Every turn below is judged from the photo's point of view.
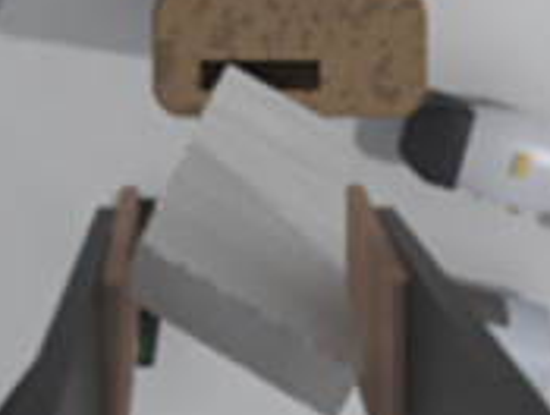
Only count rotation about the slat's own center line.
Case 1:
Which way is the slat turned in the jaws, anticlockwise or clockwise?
Clockwise
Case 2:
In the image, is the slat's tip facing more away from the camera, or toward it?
Away
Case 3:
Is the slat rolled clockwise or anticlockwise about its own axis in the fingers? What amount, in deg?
Clockwise, 28.9 degrees
